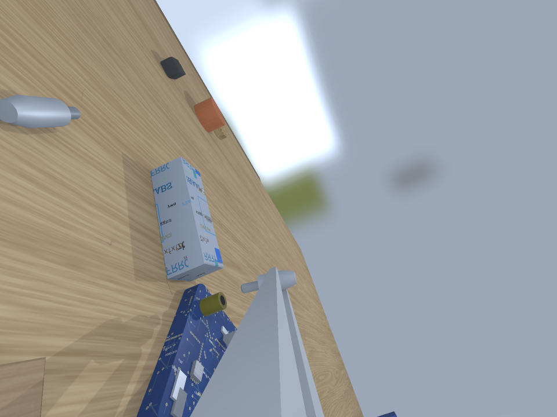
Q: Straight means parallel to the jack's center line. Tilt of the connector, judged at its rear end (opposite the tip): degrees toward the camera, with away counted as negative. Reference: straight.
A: -5°

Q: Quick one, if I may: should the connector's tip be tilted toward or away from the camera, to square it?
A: Away

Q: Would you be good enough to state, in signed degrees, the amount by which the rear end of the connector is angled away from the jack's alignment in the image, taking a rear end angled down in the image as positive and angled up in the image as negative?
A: +9°

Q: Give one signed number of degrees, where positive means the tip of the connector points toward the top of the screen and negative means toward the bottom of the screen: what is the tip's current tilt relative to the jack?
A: 9

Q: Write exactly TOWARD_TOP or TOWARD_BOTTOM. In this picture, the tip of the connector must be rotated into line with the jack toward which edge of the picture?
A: TOWARD_BOTTOM

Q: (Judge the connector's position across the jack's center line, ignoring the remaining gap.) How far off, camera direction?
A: 3.4 mm too far from the camera.

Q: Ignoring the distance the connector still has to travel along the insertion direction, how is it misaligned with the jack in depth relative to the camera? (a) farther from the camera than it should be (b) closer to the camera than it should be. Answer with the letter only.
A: a

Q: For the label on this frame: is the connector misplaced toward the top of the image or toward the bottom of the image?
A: Top

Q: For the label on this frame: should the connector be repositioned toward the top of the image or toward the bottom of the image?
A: Bottom

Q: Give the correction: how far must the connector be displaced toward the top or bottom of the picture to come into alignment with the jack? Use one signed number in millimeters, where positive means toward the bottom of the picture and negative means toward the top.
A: +1.9 mm
